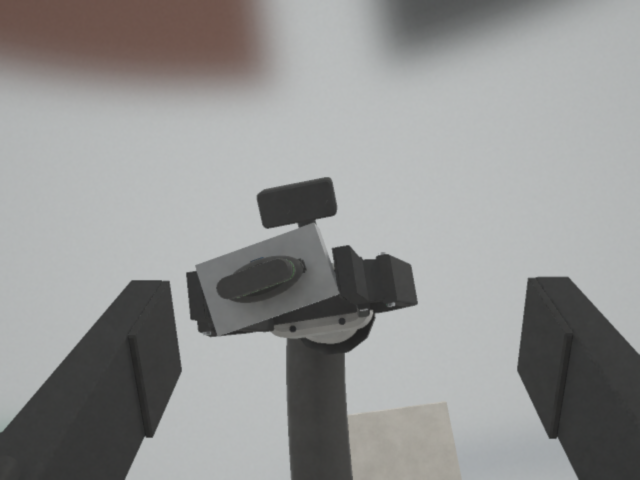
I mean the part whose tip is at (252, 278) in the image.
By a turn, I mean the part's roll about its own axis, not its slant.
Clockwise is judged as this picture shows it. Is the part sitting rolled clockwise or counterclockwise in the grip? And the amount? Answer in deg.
Counterclockwise, 10 deg

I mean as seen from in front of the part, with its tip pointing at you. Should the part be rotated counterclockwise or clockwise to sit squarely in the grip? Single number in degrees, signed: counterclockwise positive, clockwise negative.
-10
